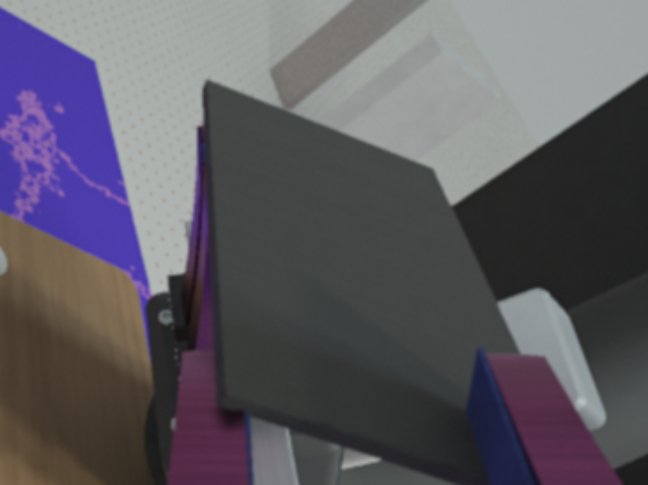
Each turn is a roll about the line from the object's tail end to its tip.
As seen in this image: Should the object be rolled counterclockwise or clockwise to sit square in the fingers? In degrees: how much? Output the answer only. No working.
counterclockwise, 23°
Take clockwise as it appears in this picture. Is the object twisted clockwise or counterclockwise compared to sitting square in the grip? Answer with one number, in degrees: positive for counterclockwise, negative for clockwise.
-23
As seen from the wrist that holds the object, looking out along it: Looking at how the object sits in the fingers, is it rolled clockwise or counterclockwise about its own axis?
clockwise
